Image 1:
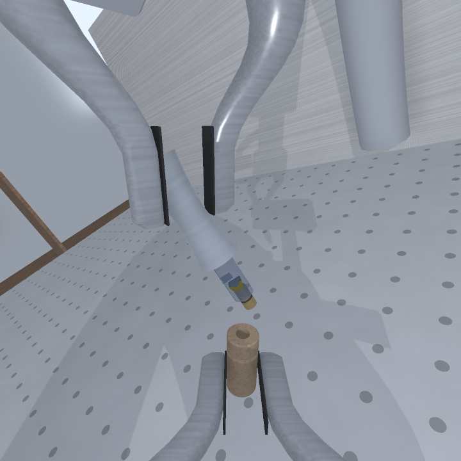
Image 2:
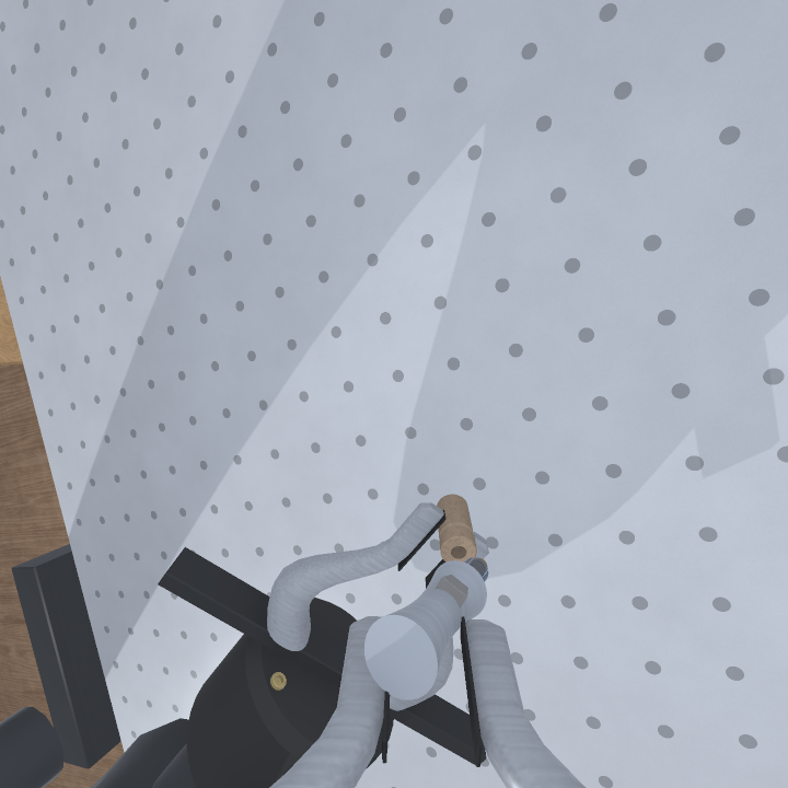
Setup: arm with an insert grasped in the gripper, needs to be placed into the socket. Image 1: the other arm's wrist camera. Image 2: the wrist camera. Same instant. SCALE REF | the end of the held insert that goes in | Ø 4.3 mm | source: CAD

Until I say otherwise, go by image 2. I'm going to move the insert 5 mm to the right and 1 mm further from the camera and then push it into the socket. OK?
No. That move goes the wrong way. Tilt the insert's rear end 18° to the right and 27° further from the camera, pivoting on its tip. Shift the insert 5 mm to the left and 1 mm further from the camera. Then guide it straight in.
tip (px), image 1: (251, 305)
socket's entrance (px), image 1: (242, 333)
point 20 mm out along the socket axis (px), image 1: (244, 280)
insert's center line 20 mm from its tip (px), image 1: (218, 257)
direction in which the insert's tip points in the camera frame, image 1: [0.52, 0.81, 0.27]
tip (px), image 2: (479, 565)
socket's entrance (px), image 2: (458, 552)
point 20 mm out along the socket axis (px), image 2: (466, 606)
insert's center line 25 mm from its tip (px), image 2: (451, 598)
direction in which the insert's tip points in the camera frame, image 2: [0.42, 0.06, 0.91]
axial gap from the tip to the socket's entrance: 8 mm
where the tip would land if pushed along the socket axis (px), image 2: (476, 547)
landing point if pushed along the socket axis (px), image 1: (250, 324)
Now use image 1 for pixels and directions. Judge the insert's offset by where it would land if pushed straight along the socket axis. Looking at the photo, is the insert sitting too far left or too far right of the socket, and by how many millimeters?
Too far right, 2 mm
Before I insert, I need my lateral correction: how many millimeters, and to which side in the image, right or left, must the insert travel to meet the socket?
2 mm, left
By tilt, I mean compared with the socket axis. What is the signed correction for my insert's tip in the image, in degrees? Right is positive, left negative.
-32°
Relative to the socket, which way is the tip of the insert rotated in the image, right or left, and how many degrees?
Right, 32 degrees
